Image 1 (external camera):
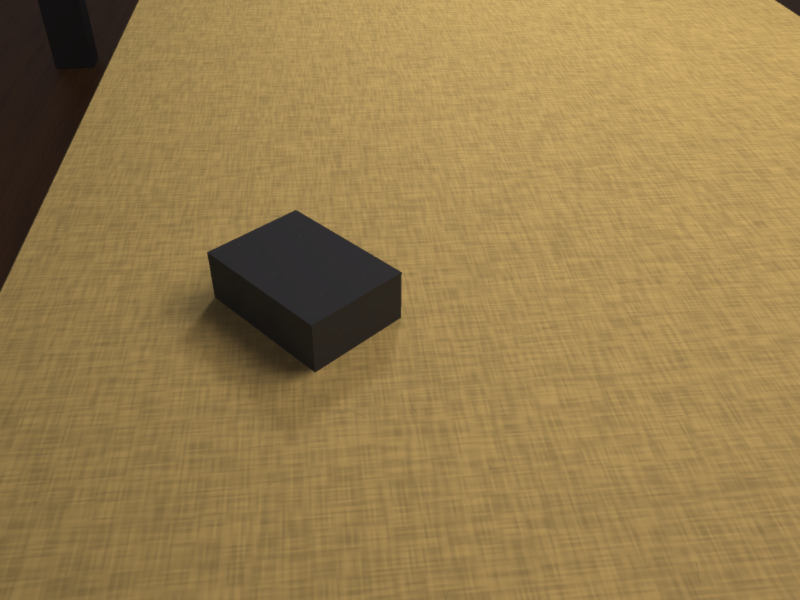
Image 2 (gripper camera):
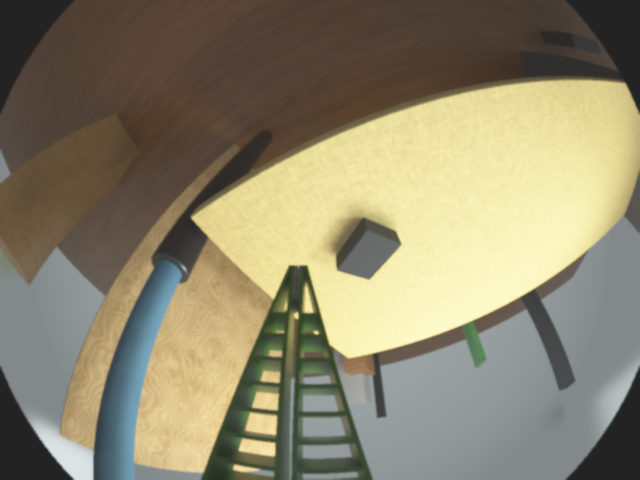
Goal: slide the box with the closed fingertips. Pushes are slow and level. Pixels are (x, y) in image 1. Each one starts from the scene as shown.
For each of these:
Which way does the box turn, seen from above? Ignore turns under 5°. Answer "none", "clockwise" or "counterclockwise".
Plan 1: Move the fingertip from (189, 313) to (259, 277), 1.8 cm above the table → clockwise
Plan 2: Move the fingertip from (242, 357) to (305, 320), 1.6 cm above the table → counterclockwise
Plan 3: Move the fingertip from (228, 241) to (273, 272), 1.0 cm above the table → none
